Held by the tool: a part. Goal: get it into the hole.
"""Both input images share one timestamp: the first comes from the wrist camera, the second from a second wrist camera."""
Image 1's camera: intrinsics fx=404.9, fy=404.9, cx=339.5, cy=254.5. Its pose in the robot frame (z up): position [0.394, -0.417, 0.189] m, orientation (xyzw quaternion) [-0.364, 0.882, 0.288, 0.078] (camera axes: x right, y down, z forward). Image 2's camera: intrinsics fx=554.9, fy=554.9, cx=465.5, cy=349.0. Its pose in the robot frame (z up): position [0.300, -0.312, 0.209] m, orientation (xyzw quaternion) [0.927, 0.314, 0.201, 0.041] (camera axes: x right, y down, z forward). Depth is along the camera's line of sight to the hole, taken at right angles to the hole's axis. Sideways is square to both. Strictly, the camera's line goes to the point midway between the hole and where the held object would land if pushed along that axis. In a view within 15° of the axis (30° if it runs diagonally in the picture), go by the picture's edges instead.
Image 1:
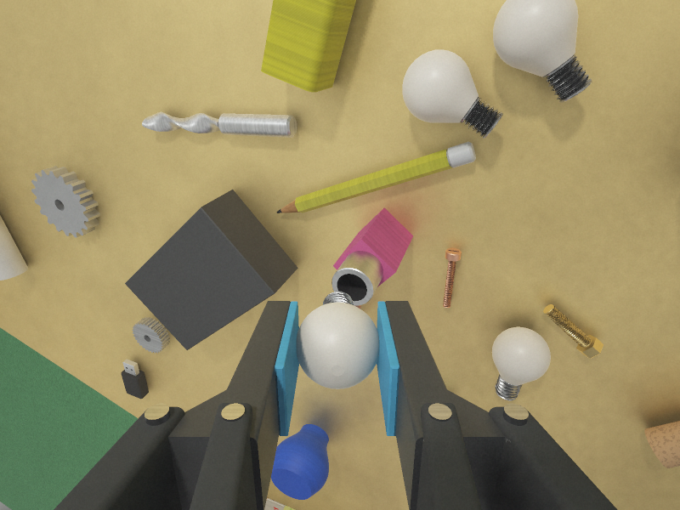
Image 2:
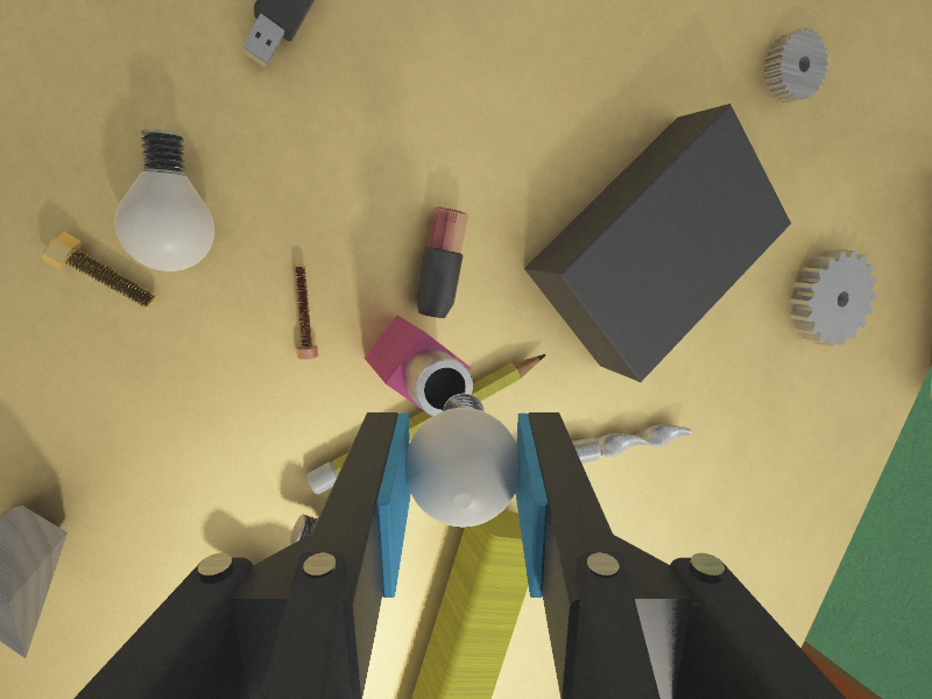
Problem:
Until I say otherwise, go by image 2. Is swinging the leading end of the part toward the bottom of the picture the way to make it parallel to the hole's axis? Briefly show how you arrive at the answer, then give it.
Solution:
Leading end at (463, 411)
30 mm back along its center line: (462, 471)
If it were straight, that would be at (508, 451)
The difference has a component of 17.4 px toward the bottom of the picture
At about 4.09 px/mm, that's 17.4 / 4.09 = 4.3 mm
Its back end leans asin(4.3 / 30) = 8° that way, so its leading end points toward the top of the picture
So: yes
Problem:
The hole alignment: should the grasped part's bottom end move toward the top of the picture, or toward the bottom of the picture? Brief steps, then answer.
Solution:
Leading end at (463, 411), hole at (445, 388)
Gap along the axis ≈ 15.9 mm
Pushed straight in, it lands at (445, 395)
Its miss has a component of 6.8 px toward the bottom of the picture
Scale that way ≈ 3.16 px/mm
Offset = 6.8 / 3.16 = 2.2 mm
So: up
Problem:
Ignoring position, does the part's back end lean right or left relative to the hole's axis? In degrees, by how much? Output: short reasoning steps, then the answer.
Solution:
Leading end at (463, 411)
30 mm back along its center line: (462, 471)
If it were straight, that would be at (508, 451)
The difference has a component of 42.4 px left
At about 4.11 px/mm, that's 42.4 / 4.11 = 10.3 mm
Its back end leans asin(10.3 / 30) = 20° that way, so its leading end points right
So: left, 20°
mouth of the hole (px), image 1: (351, 287)
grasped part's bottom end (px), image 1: (338, 304)
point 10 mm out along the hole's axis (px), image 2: (456, 398)
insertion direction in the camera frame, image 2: [-0.35, -0.20, 0.92]
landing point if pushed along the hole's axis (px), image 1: (351, 283)
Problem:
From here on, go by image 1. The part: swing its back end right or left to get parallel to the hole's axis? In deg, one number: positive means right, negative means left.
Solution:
-14
